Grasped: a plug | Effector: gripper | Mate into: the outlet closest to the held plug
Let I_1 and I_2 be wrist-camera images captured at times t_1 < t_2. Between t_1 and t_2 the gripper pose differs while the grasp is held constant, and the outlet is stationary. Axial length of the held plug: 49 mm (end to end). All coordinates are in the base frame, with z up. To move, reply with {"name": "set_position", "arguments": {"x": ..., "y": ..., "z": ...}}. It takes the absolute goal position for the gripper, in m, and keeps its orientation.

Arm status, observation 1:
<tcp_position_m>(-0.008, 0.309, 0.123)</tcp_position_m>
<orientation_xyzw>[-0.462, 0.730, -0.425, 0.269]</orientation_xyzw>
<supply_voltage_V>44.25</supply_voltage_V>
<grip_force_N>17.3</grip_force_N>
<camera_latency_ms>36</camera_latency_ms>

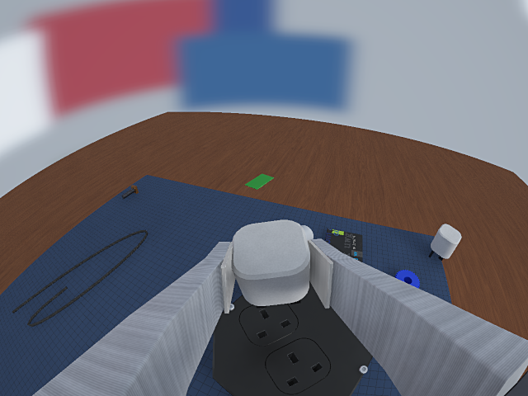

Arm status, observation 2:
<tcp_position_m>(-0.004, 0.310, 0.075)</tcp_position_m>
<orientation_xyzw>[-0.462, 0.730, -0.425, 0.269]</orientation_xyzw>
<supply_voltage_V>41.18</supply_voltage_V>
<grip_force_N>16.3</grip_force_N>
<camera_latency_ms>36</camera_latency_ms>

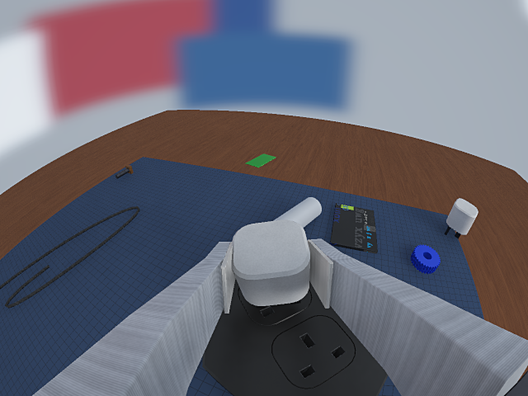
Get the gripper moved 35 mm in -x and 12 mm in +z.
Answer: {"name": "set_position", "arguments": {"x": -0.039, "y": 0.310, "z": 0.087}}

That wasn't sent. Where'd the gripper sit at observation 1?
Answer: (-0.008, 0.309, 0.123)

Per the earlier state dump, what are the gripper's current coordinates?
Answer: (-0.004, 0.310, 0.075)

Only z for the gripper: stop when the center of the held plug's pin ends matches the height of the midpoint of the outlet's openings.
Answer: {"name": "set_position", "arguments": {"x": -0.004, "y": 0.310, "z": 0.071}}

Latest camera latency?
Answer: 36 ms
